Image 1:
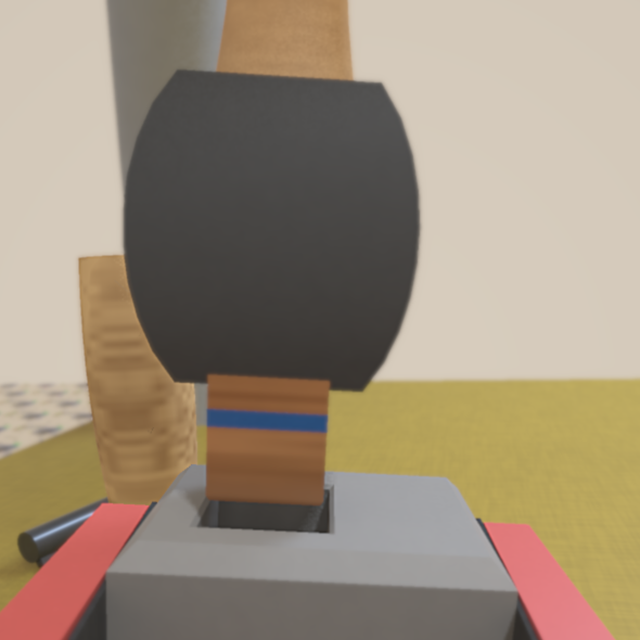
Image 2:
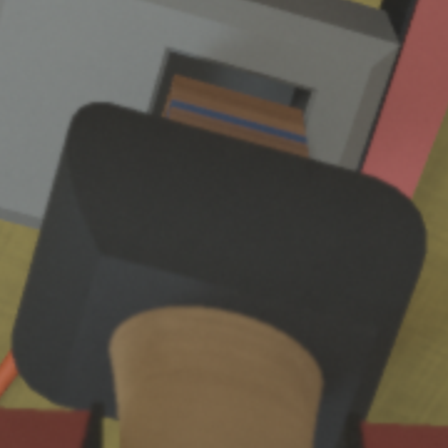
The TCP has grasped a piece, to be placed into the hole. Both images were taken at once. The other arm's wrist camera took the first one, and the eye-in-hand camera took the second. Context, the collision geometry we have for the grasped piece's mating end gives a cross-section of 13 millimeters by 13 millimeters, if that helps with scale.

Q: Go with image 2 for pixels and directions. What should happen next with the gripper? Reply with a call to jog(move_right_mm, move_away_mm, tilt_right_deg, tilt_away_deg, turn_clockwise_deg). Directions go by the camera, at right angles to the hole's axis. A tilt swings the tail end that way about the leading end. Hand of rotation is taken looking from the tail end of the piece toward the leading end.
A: jog(0.0, -0.2, 0, 0, 0)
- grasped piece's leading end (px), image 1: (270, 483)
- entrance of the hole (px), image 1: (269, 503)
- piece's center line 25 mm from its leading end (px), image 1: (277, 274)
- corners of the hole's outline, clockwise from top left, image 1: (218, 480), (329, 485), (329, 531), (194, 525)
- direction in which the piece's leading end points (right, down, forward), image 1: [-0.06, 0.98, 0.19]
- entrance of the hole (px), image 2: (220, 139)
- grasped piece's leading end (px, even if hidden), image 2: (220, 149)
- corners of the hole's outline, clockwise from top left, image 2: (169, 52), (312, 93), (269, 223), (130, 186)
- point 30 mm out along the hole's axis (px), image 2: (218, 265)
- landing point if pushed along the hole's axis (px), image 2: (220, 141)
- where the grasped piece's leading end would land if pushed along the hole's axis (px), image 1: (269, 503)
